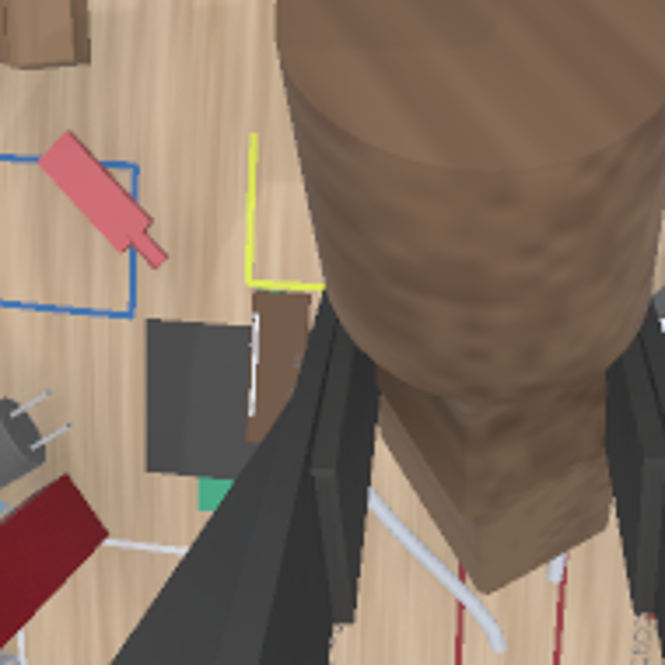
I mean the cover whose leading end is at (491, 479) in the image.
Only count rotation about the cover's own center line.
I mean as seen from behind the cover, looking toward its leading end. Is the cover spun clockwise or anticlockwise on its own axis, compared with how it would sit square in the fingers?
anticlockwise

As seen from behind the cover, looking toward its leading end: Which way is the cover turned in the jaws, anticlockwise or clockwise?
anticlockwise

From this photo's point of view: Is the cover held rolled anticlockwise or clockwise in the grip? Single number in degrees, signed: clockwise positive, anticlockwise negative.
-29

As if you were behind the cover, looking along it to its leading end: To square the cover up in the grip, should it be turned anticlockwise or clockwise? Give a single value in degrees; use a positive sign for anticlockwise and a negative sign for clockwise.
-29
